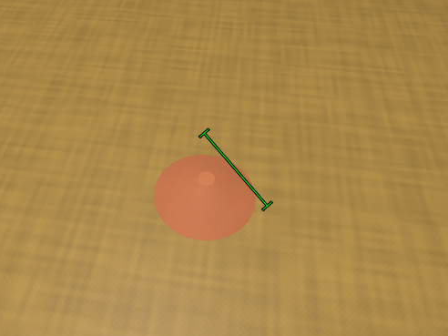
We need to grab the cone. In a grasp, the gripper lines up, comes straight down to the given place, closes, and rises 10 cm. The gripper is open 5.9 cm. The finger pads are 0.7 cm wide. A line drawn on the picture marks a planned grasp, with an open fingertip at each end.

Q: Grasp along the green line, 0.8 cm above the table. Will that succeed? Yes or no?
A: No
